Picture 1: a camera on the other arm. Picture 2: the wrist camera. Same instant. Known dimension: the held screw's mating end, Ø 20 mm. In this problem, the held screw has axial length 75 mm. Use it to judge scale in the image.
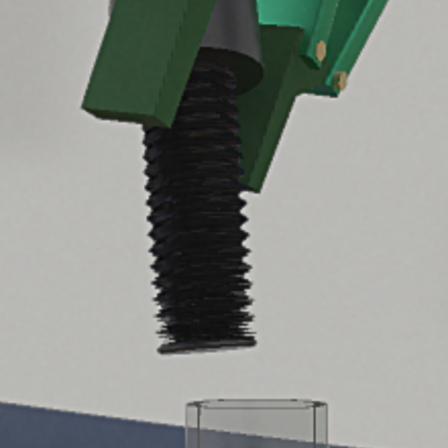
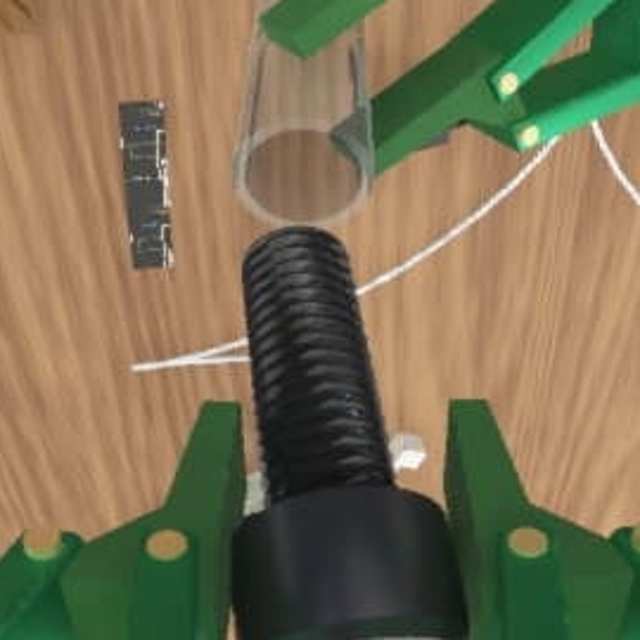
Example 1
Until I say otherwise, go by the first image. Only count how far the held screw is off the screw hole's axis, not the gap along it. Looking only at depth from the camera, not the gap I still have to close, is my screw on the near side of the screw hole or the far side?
It's on the far side.
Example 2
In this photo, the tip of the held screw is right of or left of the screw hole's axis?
left
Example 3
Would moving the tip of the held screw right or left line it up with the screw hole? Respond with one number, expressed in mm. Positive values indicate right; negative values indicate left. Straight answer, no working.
9.2
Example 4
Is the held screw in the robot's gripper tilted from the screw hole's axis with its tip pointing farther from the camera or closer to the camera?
farther
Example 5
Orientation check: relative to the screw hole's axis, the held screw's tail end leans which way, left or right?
left
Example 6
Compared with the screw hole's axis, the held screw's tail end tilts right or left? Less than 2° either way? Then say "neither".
left
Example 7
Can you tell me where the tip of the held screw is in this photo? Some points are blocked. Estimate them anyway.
(207, 350)
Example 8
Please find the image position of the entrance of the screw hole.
(256, 404)
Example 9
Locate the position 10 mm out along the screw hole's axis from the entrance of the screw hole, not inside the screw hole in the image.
(256, 349)
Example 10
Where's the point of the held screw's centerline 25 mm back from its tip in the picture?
(197, 222)
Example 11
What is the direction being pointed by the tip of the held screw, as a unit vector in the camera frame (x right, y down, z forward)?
[0.08, 1.00, 0.01]
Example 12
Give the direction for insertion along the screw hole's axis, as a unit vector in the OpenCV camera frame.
[0.00, 1.00, -0.10]
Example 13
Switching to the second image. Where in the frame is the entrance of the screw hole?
(303, 177)
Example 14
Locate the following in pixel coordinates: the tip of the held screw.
(294, 263)
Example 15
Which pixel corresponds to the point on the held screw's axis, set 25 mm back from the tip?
(311, 373)
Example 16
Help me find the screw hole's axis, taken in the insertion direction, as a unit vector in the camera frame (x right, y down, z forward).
[0.00, -0.71, 0.70]
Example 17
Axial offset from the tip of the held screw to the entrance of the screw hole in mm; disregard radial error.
10.8 mm
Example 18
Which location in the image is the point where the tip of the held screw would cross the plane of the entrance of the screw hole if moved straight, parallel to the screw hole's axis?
(296, 223)
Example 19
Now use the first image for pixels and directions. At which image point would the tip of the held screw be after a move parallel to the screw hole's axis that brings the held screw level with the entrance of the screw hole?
(207, 407)
